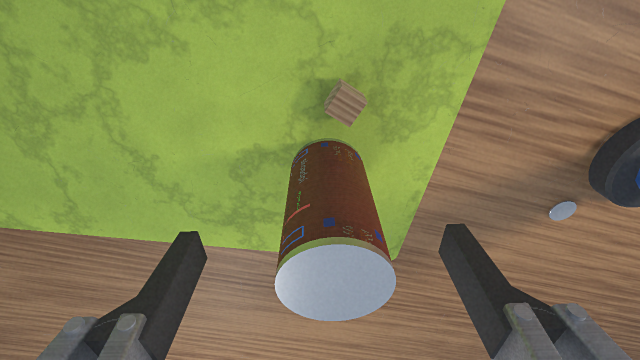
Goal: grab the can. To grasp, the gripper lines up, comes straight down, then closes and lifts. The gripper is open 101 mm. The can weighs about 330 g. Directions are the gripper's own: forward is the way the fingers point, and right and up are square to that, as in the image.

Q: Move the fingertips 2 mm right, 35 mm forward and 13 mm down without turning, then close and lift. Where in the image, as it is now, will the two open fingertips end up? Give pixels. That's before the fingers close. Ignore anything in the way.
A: (234, 215) and (417, 210)

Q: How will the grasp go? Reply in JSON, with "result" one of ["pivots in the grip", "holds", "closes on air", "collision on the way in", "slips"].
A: {"result": "slips"}
